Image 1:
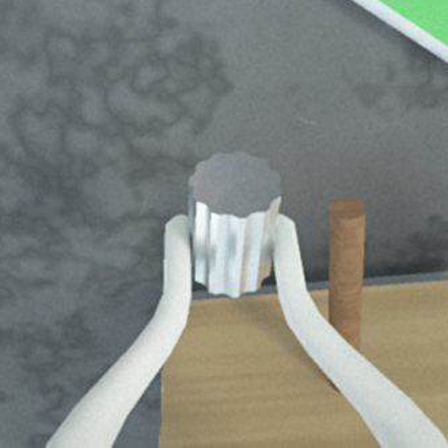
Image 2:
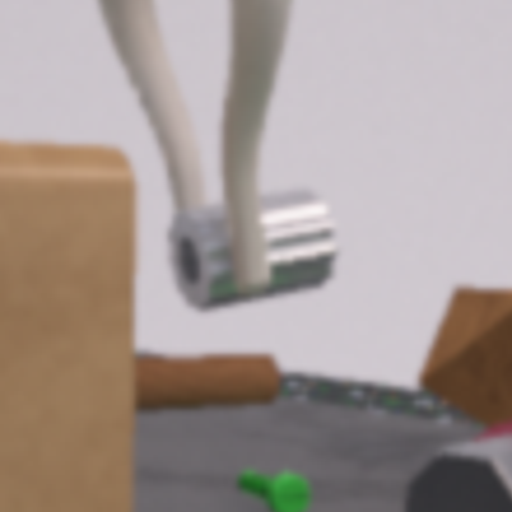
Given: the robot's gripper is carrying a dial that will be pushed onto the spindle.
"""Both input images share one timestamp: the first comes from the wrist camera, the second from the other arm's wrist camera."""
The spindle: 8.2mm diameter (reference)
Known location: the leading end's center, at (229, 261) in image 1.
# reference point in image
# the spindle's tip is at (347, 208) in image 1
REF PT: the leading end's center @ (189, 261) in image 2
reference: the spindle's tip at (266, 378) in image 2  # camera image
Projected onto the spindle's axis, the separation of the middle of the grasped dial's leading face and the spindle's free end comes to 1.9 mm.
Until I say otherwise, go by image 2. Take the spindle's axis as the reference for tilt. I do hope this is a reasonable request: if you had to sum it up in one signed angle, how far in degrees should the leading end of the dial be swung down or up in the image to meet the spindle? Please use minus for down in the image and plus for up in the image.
+9.3°

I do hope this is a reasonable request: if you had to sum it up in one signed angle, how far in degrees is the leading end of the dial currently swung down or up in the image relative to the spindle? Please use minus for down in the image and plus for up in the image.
-9.3°

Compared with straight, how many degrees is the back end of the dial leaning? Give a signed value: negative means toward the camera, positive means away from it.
-7.0°

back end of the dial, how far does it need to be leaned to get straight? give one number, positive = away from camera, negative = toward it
+7.0°

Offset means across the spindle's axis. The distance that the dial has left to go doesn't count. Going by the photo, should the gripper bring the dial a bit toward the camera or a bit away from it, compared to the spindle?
A bit toward the camera, 26.4 mm.

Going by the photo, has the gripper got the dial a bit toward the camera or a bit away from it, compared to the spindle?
A bit away from the camera, 26.4 mm.
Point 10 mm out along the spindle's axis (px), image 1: (348, 173)
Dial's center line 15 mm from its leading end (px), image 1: (233, 213)
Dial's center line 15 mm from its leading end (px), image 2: (268, 246)
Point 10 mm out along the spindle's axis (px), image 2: (318, 376)
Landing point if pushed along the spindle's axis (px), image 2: (179, 261)
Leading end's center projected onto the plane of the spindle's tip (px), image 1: (230, 268)
